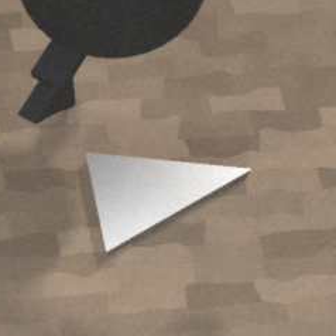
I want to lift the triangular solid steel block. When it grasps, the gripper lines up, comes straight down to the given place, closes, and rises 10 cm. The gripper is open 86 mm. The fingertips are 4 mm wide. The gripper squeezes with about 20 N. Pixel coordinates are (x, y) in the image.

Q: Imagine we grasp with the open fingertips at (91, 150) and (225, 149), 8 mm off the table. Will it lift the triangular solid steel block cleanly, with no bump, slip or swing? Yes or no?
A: No
